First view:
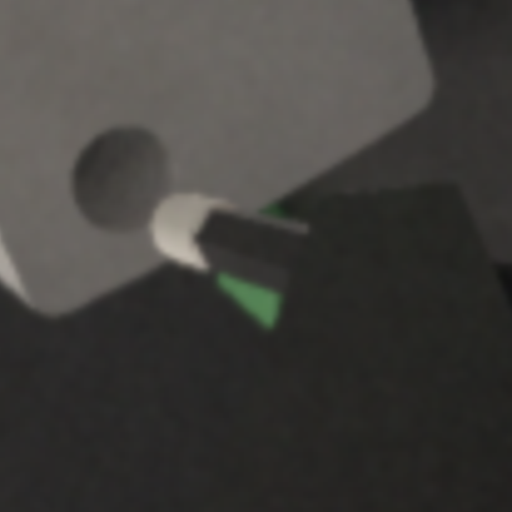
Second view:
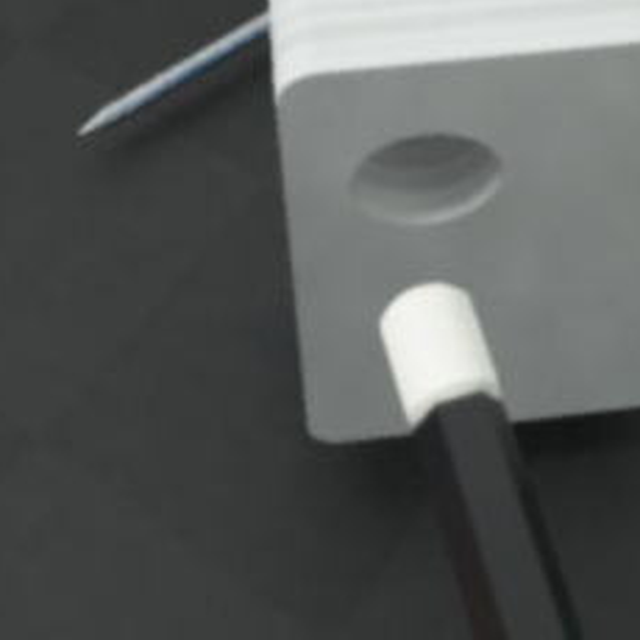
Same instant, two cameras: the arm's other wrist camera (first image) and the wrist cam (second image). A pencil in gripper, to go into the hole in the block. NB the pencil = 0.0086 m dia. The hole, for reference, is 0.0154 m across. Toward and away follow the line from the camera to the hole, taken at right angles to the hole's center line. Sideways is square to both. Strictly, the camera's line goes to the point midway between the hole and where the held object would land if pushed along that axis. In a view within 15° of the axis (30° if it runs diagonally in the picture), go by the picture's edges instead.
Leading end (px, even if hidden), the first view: (181, 224)
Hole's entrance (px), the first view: (125, 179)
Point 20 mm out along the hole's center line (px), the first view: (205, 224)
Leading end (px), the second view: (422, 304)
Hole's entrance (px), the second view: (426, 180)
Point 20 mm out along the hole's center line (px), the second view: (451, 365)
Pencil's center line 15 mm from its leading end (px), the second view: (469, 453)
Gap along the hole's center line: 13.9 mm
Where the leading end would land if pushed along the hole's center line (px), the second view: (406, 179)
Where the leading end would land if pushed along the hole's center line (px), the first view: (127, 193)
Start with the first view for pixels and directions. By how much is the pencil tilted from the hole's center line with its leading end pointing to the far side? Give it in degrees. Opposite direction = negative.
8
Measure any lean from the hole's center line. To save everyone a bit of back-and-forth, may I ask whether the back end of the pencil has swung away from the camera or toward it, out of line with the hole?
Toward
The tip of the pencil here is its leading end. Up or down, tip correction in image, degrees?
Up 5°
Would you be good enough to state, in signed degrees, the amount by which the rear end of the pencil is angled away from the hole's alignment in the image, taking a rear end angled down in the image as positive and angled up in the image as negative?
-5°
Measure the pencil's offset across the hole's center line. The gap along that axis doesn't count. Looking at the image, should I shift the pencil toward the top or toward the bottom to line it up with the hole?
Shift it toward the top of the image.
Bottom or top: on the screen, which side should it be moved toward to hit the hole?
top
